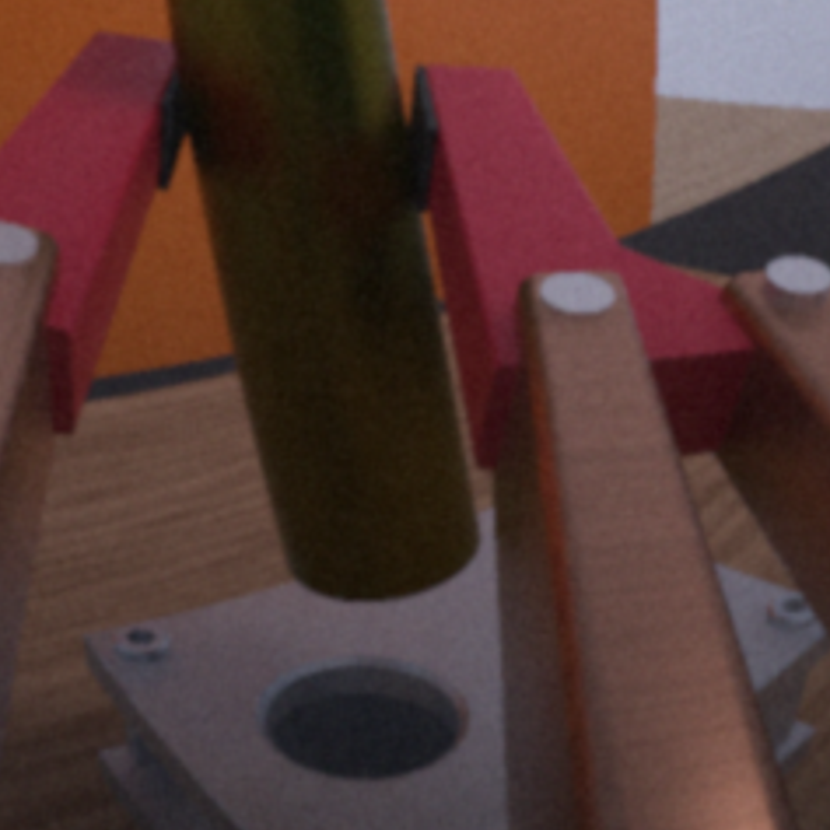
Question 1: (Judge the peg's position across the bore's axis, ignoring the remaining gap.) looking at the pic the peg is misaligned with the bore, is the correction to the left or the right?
to the left
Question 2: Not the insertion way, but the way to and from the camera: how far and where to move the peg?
3 mm closer to the camera
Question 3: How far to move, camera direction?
3 mm toward the camera.
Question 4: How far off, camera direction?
3 mm too far from the camera.
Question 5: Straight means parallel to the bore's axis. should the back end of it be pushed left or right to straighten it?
right
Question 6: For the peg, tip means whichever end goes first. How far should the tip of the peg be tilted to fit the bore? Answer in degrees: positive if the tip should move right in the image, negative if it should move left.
-10°
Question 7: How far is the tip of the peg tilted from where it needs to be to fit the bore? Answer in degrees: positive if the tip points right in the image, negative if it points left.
+10°
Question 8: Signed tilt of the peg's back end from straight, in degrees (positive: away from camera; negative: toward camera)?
-2°
